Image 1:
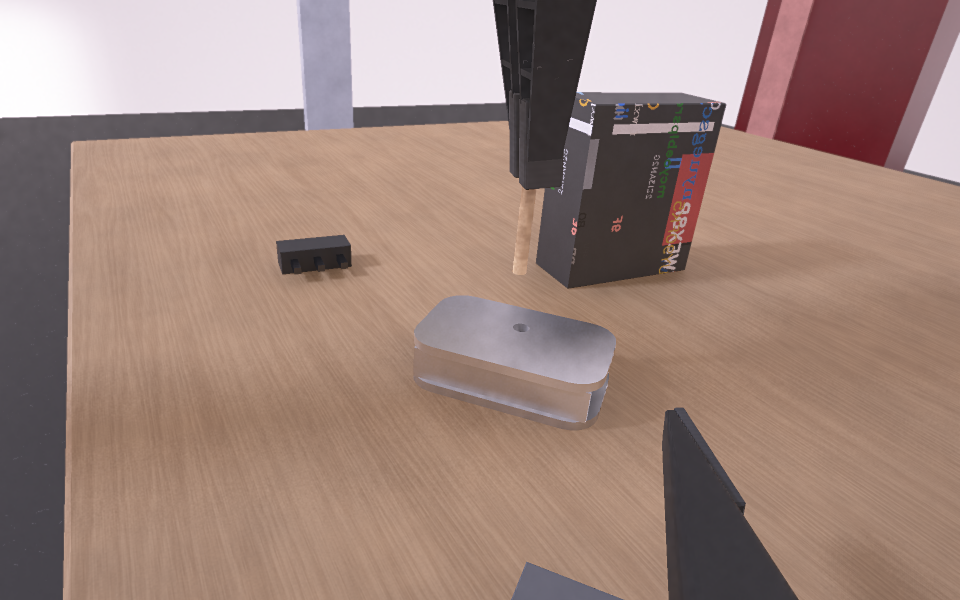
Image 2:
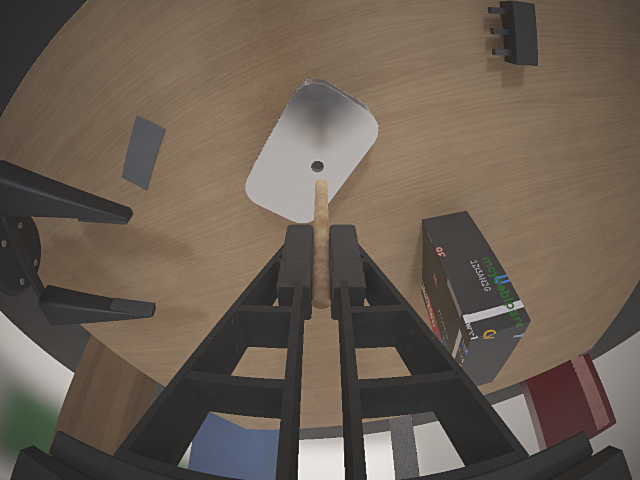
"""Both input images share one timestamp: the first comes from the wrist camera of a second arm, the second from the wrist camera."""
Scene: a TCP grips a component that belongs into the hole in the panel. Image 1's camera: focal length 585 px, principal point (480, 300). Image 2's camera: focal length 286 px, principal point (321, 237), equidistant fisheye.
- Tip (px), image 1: (519, 272)
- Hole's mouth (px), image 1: (521, 327)
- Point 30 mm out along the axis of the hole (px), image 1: (529, 259)
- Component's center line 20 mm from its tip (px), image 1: (525, 223)
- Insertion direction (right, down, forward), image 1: [-0.07, 0.88, 0.46]
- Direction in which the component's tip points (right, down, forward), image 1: [-0.07, 0.88, 0.47]
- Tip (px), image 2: (321, 184)
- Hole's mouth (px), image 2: (317, 166)
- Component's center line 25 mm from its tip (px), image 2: (321, 217)
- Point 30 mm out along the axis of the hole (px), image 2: (317, 196)
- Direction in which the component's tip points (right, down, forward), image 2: [0.00, -0.64, 0.77]
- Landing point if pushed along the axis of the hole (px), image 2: (320, 161)
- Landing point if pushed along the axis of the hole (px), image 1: (513, 325)
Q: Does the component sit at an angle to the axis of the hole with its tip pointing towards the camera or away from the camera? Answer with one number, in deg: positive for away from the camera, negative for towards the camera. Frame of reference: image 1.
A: 0
